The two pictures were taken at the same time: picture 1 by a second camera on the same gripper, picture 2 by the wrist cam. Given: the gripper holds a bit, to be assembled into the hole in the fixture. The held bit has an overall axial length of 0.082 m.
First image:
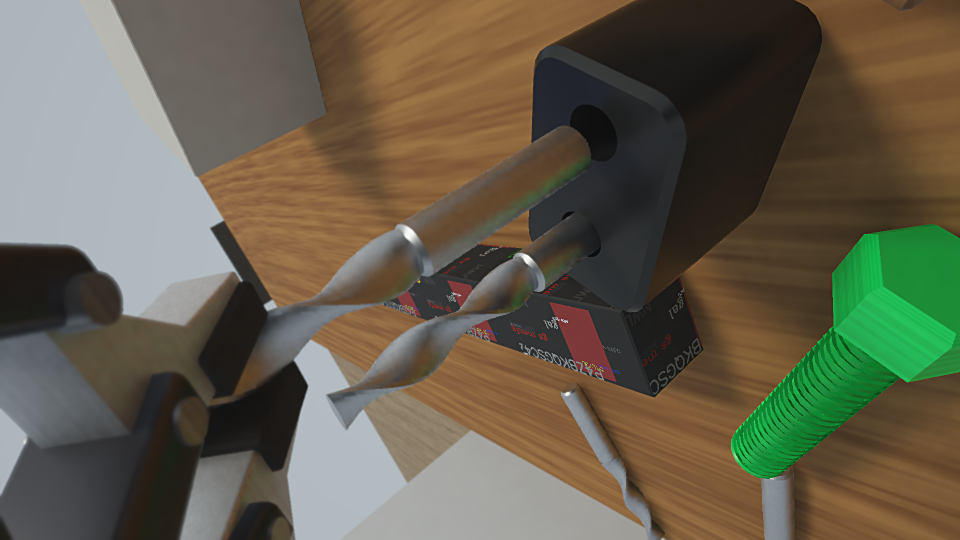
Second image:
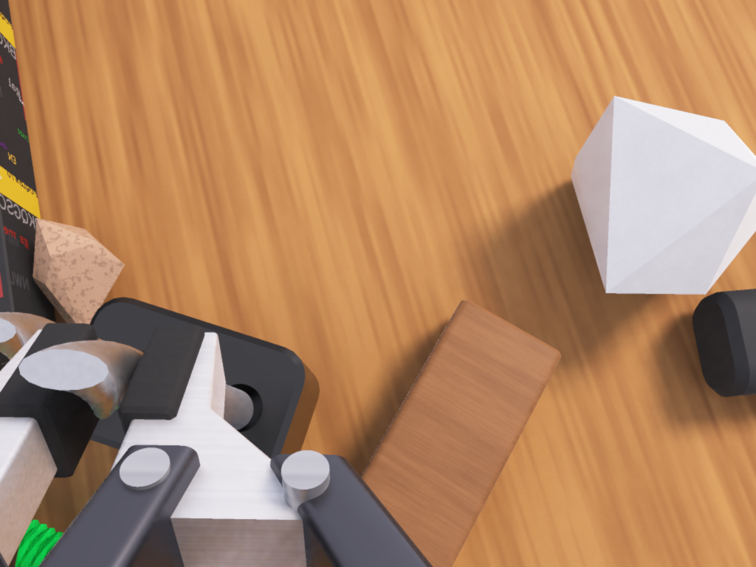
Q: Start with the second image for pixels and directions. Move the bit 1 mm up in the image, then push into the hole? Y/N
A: Yes. It's already straight, so go ahead.
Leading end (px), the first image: (574, 147)
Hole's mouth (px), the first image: (592, 133)
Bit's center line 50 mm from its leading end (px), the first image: (335, 301)
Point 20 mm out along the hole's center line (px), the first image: (513, 184)
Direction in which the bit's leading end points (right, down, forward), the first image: [0.74, -0.52, 0.42]
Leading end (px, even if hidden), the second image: (233, 409)
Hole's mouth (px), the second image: (239, 407)
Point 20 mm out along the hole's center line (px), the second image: (219, 402)
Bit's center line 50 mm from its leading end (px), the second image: (163, 393)
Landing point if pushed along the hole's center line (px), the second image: (238, 411)
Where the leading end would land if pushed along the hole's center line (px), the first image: (596, 134)

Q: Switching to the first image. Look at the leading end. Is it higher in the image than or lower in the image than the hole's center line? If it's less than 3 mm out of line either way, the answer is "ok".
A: ok
